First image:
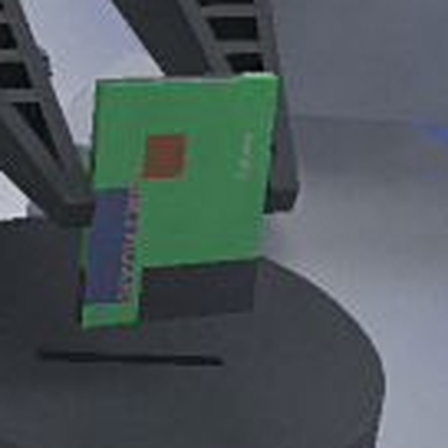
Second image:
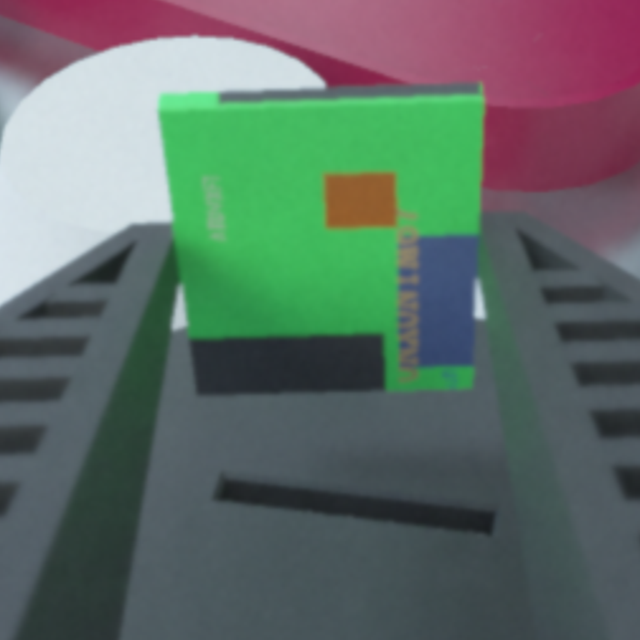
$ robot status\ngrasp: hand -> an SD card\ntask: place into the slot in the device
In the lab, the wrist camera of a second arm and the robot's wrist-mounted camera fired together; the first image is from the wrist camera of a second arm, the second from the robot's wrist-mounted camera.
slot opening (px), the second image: (355, 502)
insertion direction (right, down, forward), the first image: [-0.11, 0.96, 0.25]
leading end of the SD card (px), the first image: (165, 316)
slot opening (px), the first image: (129, 356)
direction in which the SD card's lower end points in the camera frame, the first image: [-0.07, 0.98, 0.21]

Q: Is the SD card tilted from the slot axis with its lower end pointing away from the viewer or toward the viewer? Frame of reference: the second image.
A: away

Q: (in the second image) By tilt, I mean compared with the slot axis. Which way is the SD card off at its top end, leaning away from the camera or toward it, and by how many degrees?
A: Toward the camera, 3°

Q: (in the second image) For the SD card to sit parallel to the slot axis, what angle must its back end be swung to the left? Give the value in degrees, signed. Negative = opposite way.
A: 1
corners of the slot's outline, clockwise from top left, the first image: (36, 348), (216, 353), (221, 364), (39, 358)
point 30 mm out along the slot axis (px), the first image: (159, 146)

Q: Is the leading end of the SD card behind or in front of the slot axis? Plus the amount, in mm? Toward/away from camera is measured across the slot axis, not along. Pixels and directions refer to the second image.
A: 5.8 mm behind

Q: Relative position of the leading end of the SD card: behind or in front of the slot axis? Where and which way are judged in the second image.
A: behind
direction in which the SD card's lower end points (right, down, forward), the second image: [0.04, 0.74, 0.67]
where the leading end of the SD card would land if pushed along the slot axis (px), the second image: (339, 454)
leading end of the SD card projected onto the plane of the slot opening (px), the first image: (156, 378)
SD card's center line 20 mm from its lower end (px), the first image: (179, 169)
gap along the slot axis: 9.0 mm
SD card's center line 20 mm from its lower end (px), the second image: (325, 215)
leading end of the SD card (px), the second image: (334, 385)

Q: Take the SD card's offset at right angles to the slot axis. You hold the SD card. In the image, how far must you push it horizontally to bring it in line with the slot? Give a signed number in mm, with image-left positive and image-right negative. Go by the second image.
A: -1.1 mm

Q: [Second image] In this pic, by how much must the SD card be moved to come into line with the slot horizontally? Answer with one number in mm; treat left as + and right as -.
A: -1.1 mm

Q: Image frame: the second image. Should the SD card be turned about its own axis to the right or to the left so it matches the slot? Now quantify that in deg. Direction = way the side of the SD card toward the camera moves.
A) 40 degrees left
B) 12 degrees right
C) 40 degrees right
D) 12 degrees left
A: D

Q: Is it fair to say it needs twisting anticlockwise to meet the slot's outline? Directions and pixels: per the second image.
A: No

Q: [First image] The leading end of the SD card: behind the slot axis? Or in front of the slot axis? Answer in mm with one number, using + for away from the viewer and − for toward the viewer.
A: -4.5

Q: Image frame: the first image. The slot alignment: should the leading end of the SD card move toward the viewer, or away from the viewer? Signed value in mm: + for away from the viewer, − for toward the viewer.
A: 4.5

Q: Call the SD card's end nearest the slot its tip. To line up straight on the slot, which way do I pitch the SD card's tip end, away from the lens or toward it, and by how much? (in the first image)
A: Away from the lens, 2°
